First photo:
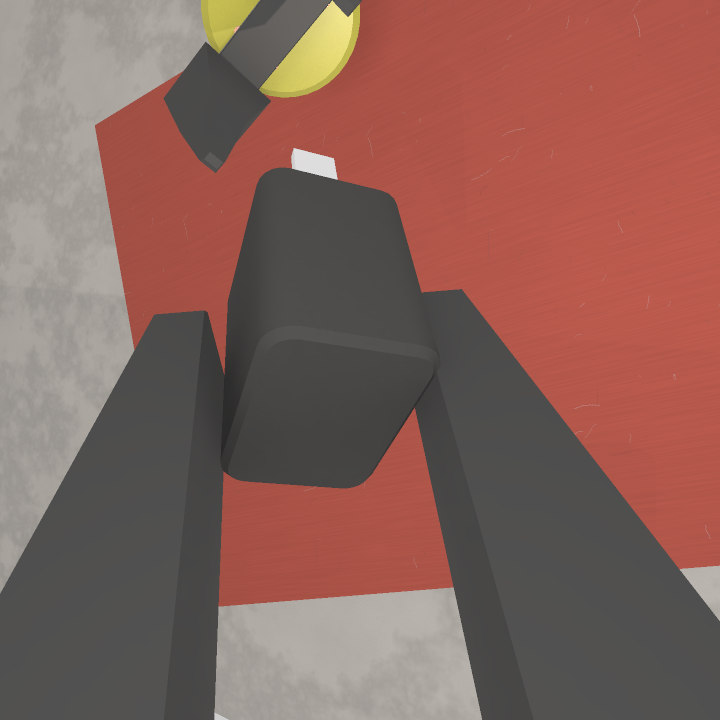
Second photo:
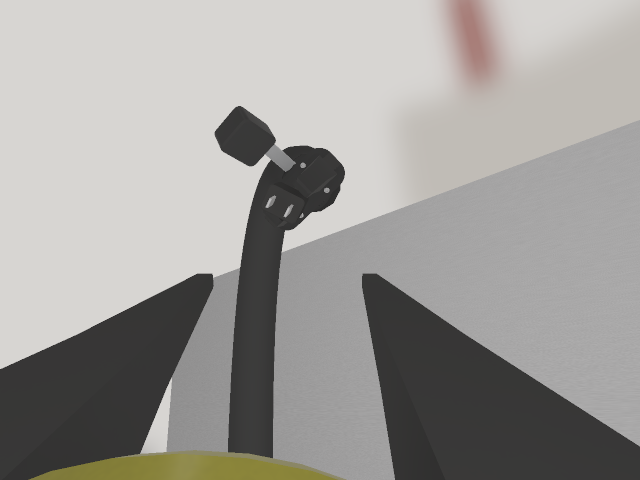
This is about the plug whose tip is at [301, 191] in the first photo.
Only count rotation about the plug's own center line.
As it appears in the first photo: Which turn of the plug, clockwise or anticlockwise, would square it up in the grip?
Anticlockwise

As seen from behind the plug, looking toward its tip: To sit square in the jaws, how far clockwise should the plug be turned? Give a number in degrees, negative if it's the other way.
-19.5
